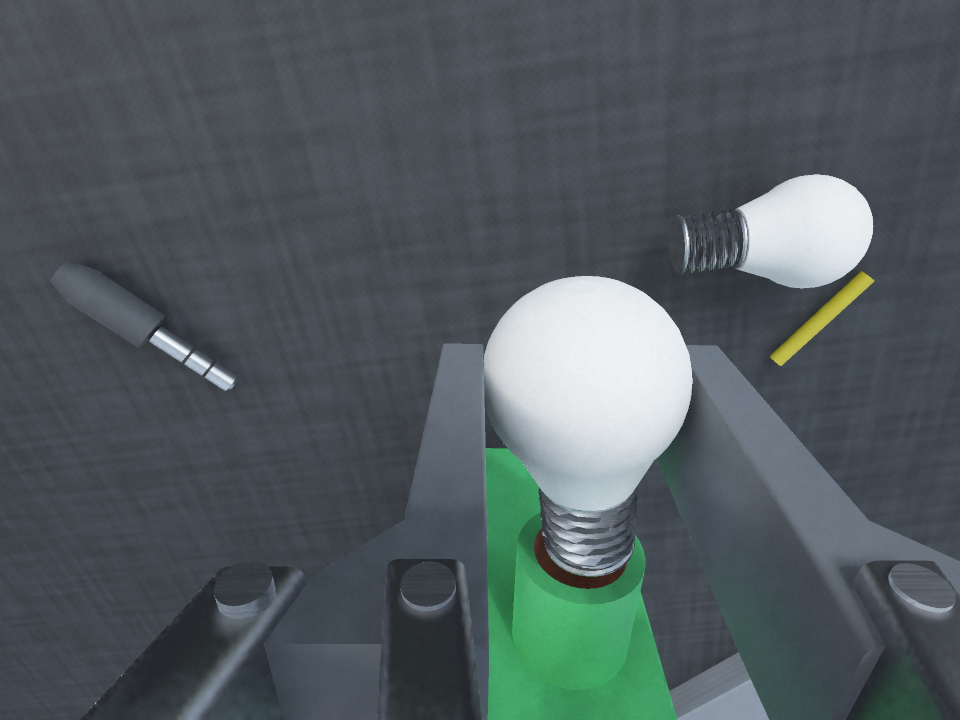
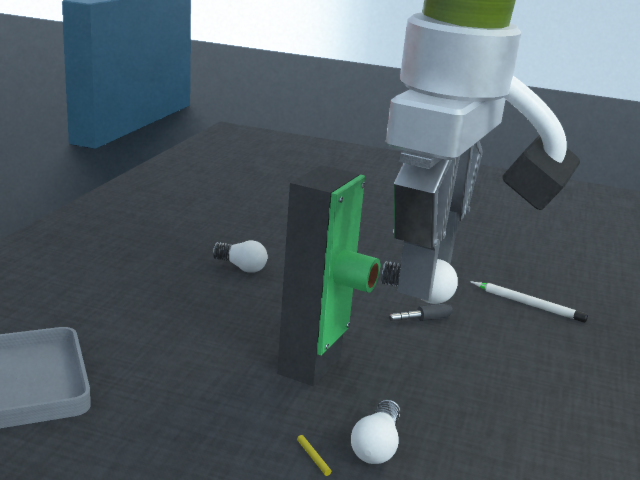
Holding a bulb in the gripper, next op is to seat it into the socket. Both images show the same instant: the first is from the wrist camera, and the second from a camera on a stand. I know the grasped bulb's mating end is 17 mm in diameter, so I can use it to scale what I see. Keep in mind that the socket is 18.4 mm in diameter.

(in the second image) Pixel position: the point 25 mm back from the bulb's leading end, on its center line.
(418, 278)
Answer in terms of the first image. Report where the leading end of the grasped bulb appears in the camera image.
(588, 540)
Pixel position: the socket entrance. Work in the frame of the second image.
(373, 275)
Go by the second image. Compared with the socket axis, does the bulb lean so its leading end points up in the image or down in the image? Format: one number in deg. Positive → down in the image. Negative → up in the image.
6
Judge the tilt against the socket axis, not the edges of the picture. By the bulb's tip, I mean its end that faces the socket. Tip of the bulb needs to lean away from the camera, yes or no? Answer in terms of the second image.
Yes
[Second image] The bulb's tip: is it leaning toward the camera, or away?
toward
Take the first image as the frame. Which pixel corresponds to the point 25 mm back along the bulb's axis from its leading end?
(585, 436)
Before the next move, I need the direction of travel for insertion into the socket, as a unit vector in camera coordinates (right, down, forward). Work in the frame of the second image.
[-0.89, -0.24, 0.38]
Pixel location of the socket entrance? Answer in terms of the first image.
(580, 550)
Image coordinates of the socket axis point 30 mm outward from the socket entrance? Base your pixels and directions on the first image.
(596, 427)
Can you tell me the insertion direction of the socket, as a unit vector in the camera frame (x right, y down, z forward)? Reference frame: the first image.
[-0.01, 0.87, 0.50]
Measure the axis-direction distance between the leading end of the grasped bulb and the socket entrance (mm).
7.7
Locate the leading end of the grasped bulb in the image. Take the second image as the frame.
(384, 272)
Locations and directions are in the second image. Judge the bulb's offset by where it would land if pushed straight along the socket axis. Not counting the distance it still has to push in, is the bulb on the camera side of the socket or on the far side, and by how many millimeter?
On the camera side, 2.3 mm.
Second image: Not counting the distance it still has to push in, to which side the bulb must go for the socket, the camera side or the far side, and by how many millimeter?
To the far side, 2.3 mm.
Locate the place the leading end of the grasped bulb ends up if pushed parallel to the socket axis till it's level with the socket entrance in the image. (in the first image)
(584, 569)
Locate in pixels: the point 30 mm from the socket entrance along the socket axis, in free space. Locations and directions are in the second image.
(412, 286)
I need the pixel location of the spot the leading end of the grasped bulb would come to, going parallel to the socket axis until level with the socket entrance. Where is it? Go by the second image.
(374, 269)
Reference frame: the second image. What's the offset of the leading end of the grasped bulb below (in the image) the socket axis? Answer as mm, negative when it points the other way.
-4.2
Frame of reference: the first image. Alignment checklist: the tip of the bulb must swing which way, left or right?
left
